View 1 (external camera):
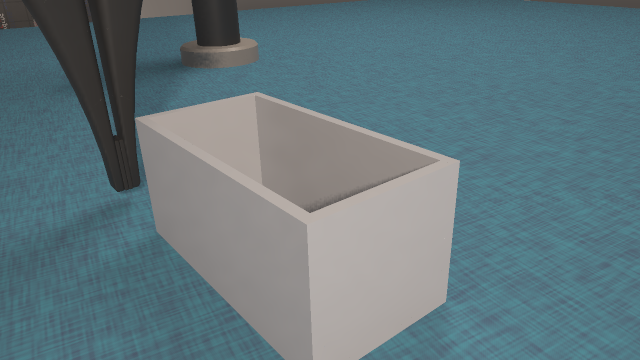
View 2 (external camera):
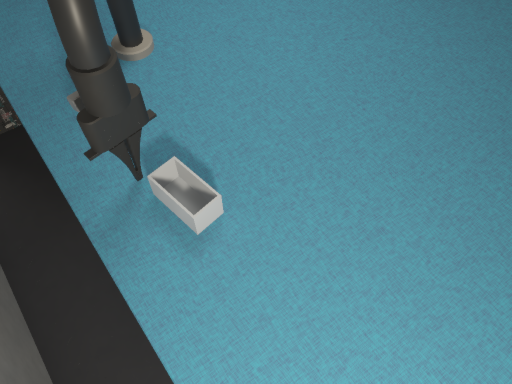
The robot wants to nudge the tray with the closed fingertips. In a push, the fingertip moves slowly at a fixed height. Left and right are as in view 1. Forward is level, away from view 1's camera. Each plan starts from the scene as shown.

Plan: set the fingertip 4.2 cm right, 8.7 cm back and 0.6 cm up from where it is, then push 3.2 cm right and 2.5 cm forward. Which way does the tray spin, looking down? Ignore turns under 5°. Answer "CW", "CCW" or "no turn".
no turn

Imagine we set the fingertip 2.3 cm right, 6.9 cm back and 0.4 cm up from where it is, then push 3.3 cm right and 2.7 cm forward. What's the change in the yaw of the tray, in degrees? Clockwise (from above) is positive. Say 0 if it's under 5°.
22

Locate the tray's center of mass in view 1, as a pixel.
(279, 213)

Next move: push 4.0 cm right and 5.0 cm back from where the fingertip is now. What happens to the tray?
It slides, and turns counterclockwise by about 10° (seen from above).

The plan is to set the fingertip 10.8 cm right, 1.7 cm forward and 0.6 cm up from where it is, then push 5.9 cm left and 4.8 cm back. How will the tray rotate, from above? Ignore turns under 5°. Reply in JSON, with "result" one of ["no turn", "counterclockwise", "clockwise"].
{"result": "counterclockwise"}

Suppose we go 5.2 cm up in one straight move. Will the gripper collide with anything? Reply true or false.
false
